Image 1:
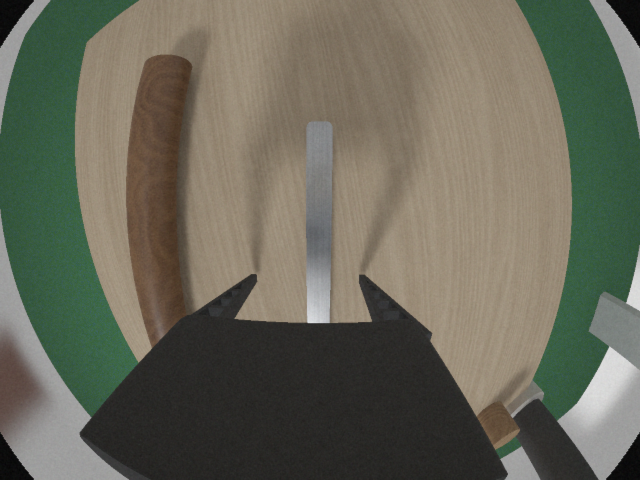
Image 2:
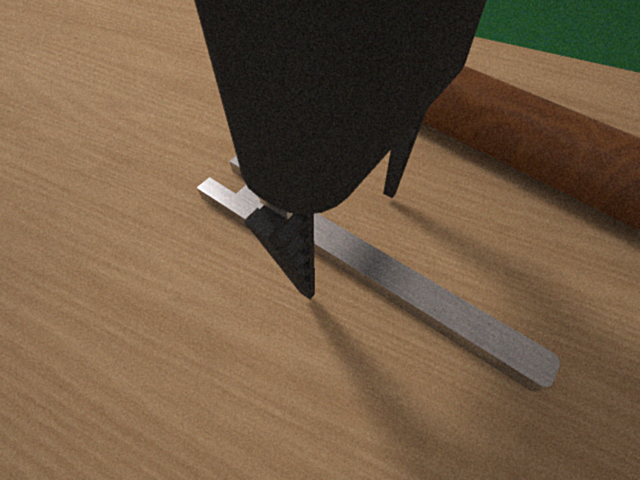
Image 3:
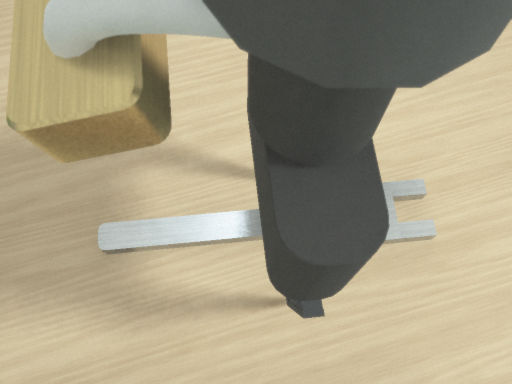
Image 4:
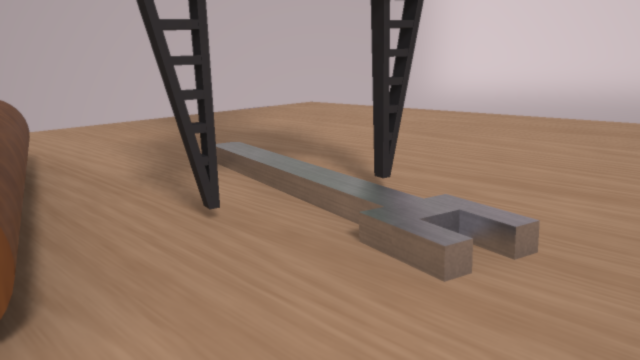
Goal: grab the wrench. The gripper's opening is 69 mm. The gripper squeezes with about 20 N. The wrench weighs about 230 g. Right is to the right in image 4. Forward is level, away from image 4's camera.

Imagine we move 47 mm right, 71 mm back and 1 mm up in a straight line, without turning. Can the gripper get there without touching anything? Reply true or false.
true
